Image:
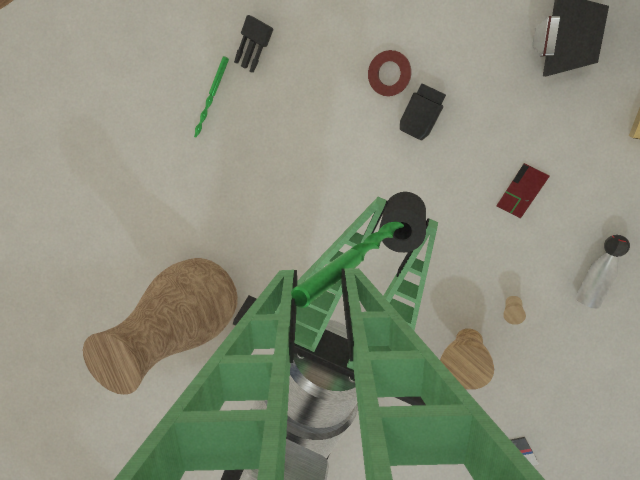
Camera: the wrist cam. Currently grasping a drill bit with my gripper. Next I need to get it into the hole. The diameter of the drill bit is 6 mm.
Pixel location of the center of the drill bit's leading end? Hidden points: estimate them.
(397, 224)
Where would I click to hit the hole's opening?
(402, 231)
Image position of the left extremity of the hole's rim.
(392, 230)
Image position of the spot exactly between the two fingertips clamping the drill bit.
(319, 277)
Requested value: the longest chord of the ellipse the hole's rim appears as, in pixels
19
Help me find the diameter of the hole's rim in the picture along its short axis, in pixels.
17
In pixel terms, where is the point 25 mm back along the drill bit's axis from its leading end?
(375, 241)
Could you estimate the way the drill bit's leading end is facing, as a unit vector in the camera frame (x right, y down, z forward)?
[0.46, -0.28, 0.84]
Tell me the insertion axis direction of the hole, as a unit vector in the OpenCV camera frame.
[0.21, -0.38, 0.90]
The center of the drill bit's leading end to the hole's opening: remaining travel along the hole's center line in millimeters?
5.8 mm
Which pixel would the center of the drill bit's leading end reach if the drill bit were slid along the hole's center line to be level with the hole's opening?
(397, 220)
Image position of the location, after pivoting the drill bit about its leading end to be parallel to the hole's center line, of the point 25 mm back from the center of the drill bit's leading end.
(393, 247)
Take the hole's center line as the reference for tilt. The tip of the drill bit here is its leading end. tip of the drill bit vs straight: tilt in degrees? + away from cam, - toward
+3°
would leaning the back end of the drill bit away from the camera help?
yes
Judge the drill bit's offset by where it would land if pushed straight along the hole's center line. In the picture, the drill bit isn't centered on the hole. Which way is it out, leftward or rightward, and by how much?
Leftward, 2.6 mm
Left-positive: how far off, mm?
2.6 mm
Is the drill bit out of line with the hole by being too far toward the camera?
Yes
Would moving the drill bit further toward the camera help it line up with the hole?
No
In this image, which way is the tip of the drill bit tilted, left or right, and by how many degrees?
Right, 16 degrees
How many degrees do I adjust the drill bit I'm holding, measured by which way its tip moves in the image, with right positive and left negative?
-16°
